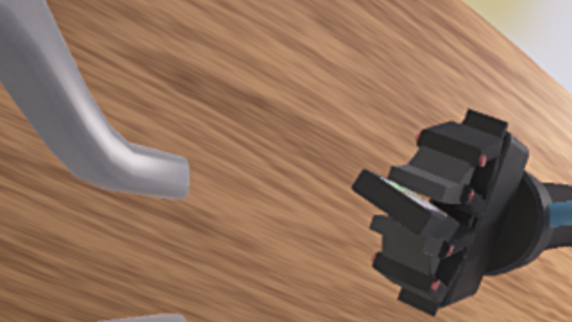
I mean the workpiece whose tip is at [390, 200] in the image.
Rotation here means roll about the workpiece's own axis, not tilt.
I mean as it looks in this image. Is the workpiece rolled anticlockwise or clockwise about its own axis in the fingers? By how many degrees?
Clockwise, 12 degrees

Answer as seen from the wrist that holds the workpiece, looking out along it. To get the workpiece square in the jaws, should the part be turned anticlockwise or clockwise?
Clockwise

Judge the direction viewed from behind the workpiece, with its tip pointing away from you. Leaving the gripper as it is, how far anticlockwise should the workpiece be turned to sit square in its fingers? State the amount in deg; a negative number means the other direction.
-12

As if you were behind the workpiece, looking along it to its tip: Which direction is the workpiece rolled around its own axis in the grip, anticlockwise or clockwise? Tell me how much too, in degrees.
Anticlockwise, 12 degrees
